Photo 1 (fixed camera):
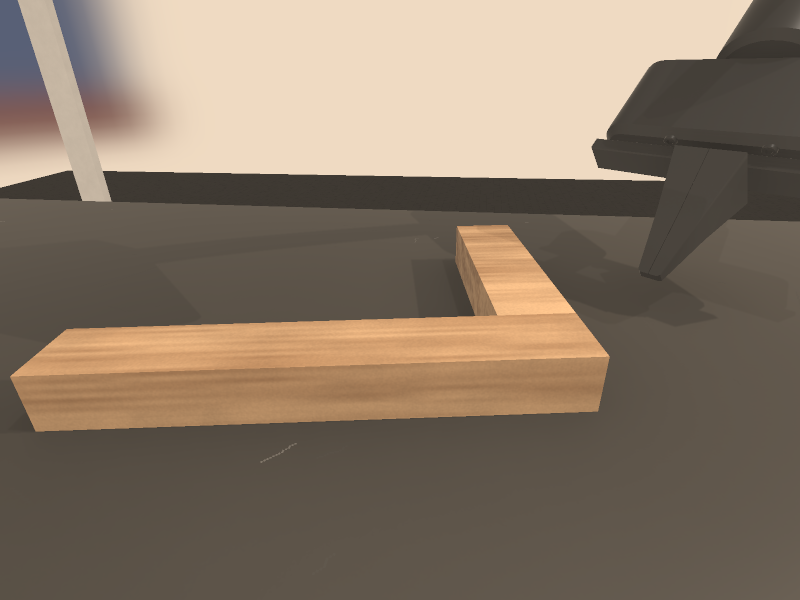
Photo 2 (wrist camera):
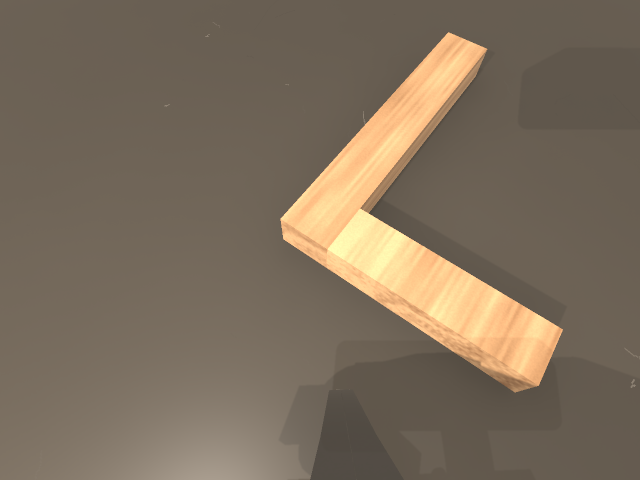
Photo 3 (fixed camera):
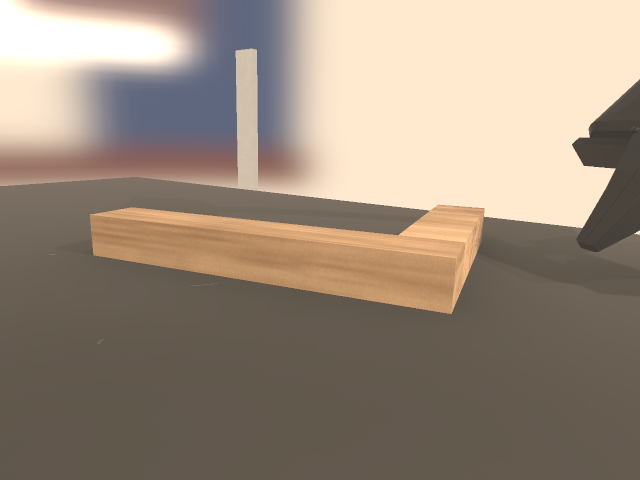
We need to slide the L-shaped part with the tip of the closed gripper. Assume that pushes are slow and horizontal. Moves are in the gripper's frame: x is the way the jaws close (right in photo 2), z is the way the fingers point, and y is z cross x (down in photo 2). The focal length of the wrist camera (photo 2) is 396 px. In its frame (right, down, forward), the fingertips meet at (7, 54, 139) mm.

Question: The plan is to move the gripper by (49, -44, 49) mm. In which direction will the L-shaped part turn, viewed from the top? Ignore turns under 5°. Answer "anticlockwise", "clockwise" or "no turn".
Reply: anticlockwise

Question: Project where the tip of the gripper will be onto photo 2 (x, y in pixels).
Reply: (444, 227)

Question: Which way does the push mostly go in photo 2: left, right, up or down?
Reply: up
